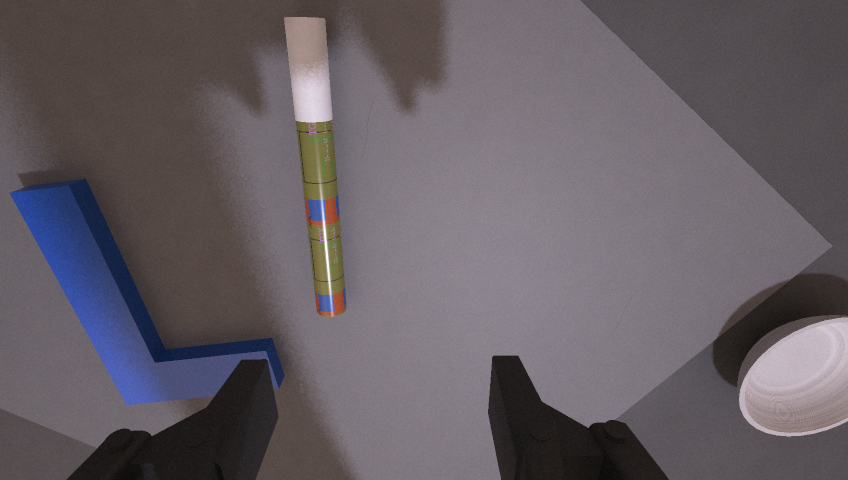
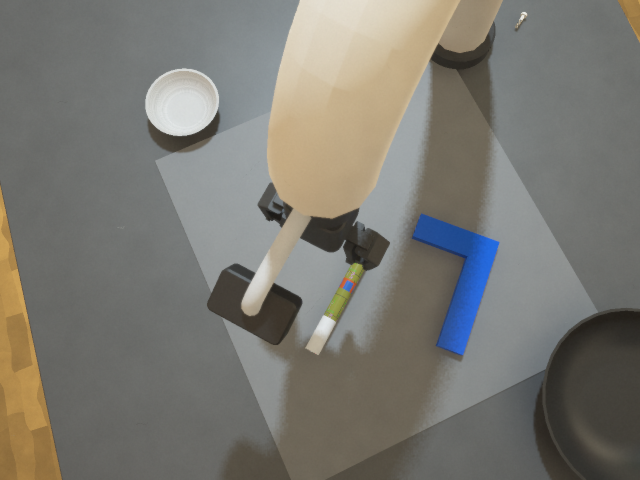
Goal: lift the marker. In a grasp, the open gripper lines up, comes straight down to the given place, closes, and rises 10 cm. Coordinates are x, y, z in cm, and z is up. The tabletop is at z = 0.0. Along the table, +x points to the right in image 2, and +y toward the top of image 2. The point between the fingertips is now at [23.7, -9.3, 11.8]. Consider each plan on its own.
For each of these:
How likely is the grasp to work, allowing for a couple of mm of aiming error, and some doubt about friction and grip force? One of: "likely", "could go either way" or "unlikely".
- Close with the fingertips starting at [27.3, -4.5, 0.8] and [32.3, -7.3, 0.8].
could go either way
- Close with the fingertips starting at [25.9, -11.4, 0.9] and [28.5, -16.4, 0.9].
unlikely
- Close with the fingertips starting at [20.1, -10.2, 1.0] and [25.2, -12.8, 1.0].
unlikely
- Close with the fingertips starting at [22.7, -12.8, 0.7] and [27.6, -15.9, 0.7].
likely
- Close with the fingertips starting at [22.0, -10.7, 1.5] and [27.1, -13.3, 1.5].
unlikely
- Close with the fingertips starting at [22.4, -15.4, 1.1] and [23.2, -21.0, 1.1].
unlikely
